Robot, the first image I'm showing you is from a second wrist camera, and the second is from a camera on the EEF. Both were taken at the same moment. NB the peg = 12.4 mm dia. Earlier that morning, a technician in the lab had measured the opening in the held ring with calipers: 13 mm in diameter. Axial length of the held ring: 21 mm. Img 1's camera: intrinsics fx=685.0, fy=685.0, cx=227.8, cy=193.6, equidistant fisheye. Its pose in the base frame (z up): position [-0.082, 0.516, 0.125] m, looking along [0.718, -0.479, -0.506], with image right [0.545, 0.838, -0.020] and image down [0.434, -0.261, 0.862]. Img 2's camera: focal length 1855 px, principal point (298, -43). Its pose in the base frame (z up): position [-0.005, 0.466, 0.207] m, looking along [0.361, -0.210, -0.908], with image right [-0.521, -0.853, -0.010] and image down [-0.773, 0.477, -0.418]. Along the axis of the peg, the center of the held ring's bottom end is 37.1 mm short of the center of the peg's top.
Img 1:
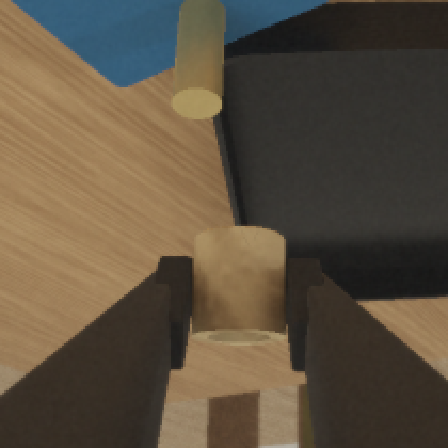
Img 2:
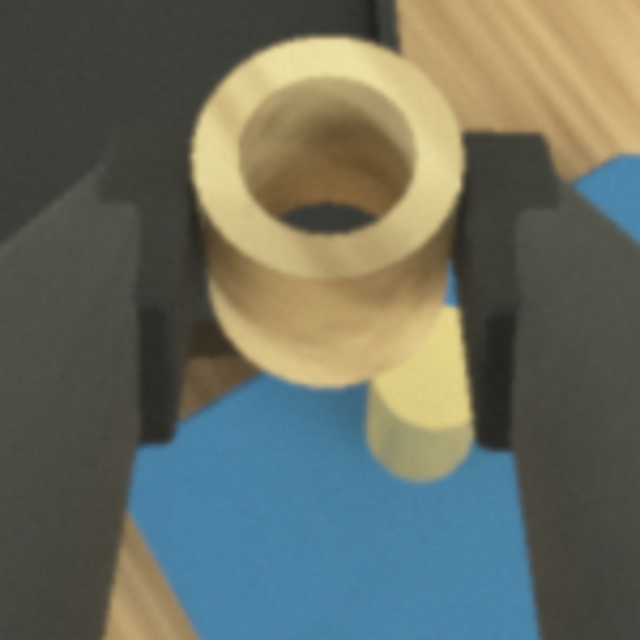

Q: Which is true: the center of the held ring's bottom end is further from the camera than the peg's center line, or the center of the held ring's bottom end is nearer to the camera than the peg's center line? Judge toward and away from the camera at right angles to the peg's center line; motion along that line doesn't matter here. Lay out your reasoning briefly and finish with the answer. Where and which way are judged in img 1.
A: Img 1: leading end at (239, 240), peg at (196, 104)
Img 2: leading end at (328, 273), peg at (434, 365)
Let g be the gap along the axis, d the offset away from img 1's camera, and s the offset to the right in img 1
s ≈ 10.8 mm
In img 1 it looks 28.3 mm out along the axis: 0.79 g + 0.61 d - 0.02 s = 28.3
In img 2 it looks 4.8 mm out along the axis: 0.22 g + 0.95 d - 0.21 s = 4.8
Solving: g = 37.0 mm, d = -1.1 mm
Answer: nearer
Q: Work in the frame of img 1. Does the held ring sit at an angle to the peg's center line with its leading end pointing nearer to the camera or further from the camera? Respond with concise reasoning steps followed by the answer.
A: If it were straight, the held ring would be seen about 63° from end-on
It's seen about 72° from end-on
Its rear end leans 72 - 63 = 9° further from the camera, so its leading end points nearer to the camera
Answer: nearer
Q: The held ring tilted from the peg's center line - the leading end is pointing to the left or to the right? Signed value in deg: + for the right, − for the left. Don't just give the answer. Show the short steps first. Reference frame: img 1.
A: Leading end at (239, 240)
20 mm back along its center line: (238, 332)
If it were straight, that would be at (237, 328)
The difference has a component of 1.4 px to the right
At about 4.9 px/mm, that's 1.4 / 4.9 = 0.3 mm
Its rear end leans asin(0.3 / 20) = 1° that way, so its leading end points to the left
Answer: -1
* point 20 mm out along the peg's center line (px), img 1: (192, 173)
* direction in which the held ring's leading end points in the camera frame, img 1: [0.01, -0.93, 0.37]
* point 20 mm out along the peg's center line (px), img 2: (447, 317)
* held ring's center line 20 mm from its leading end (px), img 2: (327, 161)
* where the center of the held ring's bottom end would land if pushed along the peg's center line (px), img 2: (326, 370)
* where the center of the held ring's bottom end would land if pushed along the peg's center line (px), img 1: (241, 102)
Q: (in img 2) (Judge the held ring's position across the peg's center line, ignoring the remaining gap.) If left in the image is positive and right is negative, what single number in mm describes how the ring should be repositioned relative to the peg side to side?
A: -10.8 mm
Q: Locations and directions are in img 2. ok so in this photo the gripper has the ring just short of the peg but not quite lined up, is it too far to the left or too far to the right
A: too far to the left
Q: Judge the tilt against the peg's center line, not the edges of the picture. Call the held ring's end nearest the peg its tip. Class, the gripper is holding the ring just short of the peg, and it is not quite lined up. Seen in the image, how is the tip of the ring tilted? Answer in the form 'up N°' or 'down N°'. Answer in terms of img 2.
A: down 9°
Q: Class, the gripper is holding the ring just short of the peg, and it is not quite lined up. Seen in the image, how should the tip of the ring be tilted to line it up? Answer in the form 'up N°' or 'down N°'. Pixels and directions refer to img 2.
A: up 9°
